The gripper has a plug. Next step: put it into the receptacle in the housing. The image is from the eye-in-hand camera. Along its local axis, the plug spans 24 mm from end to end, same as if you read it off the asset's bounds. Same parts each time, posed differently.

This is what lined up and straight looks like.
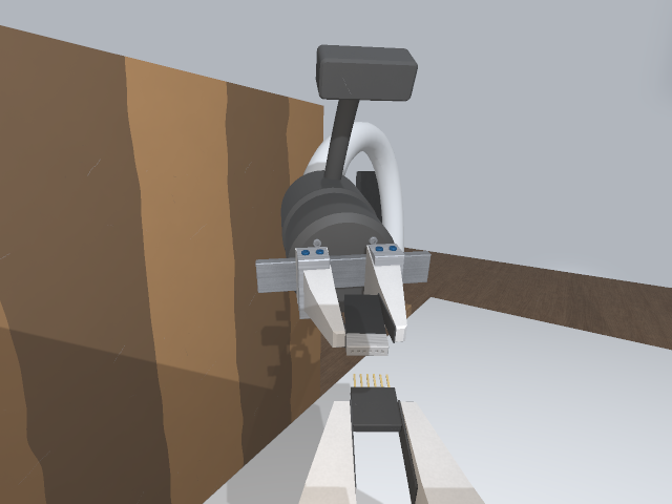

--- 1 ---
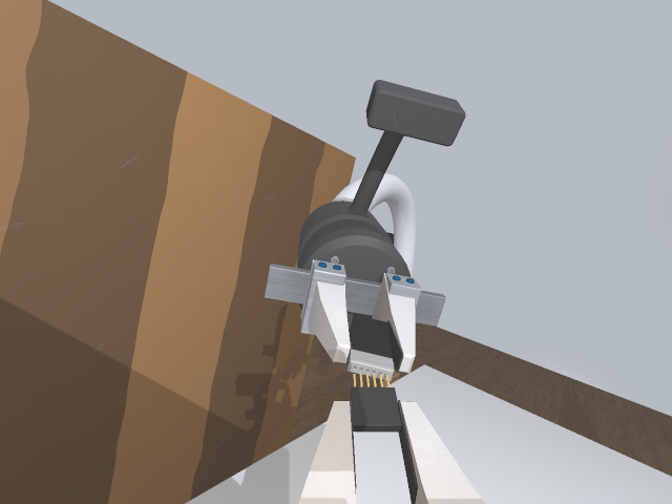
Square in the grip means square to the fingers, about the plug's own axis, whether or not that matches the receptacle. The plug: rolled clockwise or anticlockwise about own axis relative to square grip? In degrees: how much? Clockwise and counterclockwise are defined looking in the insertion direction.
0°
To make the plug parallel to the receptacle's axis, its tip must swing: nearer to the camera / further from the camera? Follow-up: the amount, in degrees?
9° further
